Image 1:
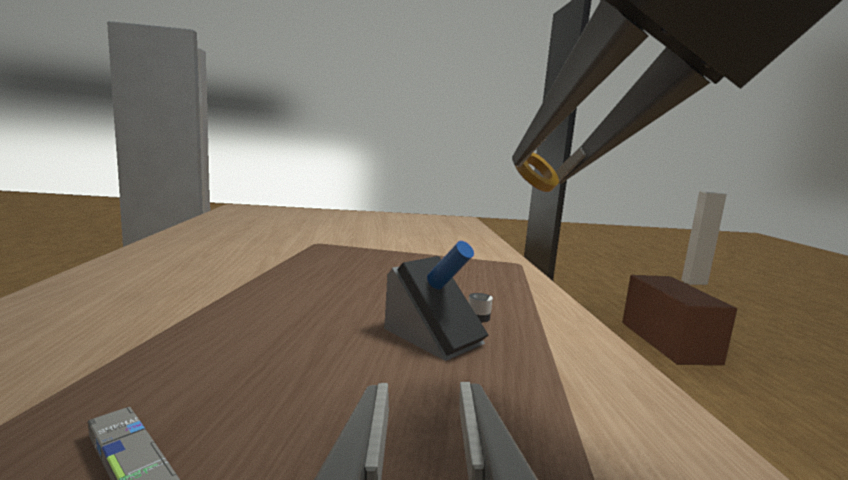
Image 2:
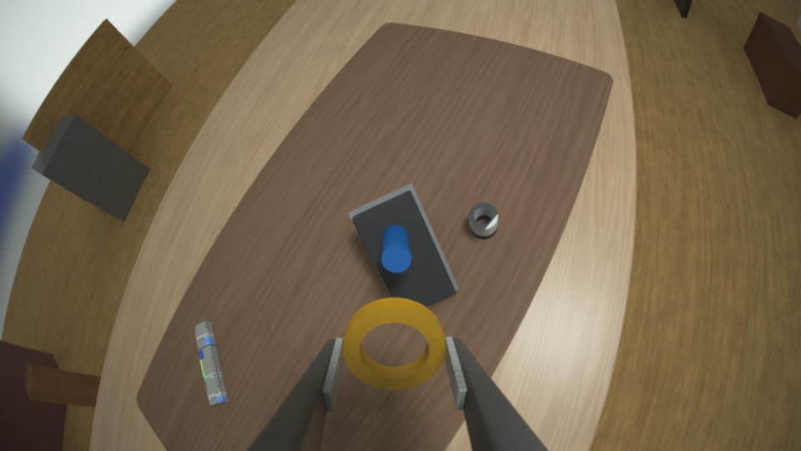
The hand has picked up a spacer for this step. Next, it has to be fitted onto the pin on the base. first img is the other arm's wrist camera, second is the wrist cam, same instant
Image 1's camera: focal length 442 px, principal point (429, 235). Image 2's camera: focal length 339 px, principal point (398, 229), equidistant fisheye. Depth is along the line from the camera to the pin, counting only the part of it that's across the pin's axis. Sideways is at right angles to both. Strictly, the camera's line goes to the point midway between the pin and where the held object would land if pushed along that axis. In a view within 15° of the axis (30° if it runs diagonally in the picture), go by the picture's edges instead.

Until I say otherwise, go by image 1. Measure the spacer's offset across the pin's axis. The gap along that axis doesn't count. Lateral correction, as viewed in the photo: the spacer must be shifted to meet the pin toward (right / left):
Right
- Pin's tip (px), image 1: (465, 249)
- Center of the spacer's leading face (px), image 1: (532, 174)
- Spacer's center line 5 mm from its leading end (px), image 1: (538, 168)
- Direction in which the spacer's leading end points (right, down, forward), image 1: [-0.52, 0.62, 0.60]
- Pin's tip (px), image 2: (396, 258)
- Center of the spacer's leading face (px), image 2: (394, 340)
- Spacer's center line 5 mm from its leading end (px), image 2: (394, 349)
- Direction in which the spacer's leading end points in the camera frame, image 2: [-0.02, -0.25, 0.97]
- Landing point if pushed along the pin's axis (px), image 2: (393, 258)
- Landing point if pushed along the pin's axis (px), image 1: (463, 248)
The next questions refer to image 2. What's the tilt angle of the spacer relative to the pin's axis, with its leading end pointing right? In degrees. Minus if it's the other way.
0
